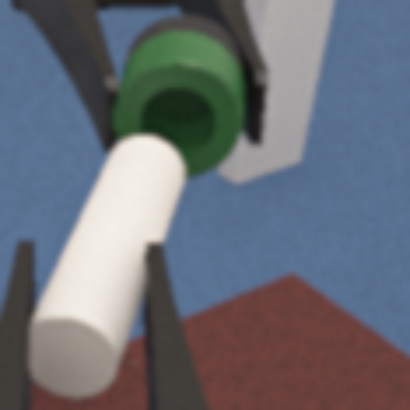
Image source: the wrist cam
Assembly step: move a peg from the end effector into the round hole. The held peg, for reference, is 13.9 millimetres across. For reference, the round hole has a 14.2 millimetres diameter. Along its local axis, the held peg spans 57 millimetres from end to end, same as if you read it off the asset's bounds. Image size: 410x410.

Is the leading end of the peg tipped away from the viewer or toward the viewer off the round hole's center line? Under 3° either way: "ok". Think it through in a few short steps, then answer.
Leading end at (146, 171)
50 mm back along its center line: (79, 330)
If it were straight, that would be at (121, 334)
The difference has a component of 3.8 px away from the viewer
At about 5.64 px/mm, that's 3.8 / 5.64 = 0.7 mm
Its tail end leans asin(0.7 / 50) = 1° that way, so its leading end points toward the viewer
Final answer: ok

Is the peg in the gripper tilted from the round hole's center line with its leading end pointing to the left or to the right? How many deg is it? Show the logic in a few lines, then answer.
Leading end at (146, 171)
50 mm back along its center line: (79, 330)
If it were straight, that would be at (121, 334)
The difference has a component of 42.0 px to the left
At about 6.95 px/mm, that's 42.0 / 6.95 = 6.0 mm
Its tail end leans asin(6.0 / 50) = 7° that way, so its leading end points to the right
Final answer: Right, 7°

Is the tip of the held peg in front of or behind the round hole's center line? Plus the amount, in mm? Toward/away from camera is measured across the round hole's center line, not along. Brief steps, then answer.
Leading end at (146, 171), round hole at (177, 122)
Gap along the axis ≈ 13.1 mm
Pushed straight in, it lands at (151, 139)
Its miss has a component of 20.2 px away from the viewer
Scale that way ≈ 4.85 px/mm
Offset = 20.2 / 4.85 = 4.2 mm
Final answer: Behind, 4.2 mm

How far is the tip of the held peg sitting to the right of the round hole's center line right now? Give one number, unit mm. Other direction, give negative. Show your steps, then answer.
Leading end at (146, 171), round hole at (177, 122)
Gap along the axis ≈ 13.1 mm
Pushed straight in, it lands at (151, 139)
Its miss has a component of 24.4 px to the left
Scale that way ≈ 5.36 px/mm
Offset = 24.4 / 5.36 = 4.6 mm
Final answer: -4.6
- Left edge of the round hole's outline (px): (139, 117)
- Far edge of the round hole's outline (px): (173, 156)
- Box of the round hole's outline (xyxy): [139, 86, 216, 156]
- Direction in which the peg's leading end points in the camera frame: [0.21, -0.53, 0.82]
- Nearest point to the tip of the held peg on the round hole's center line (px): (174, 154)
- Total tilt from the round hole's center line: 7°
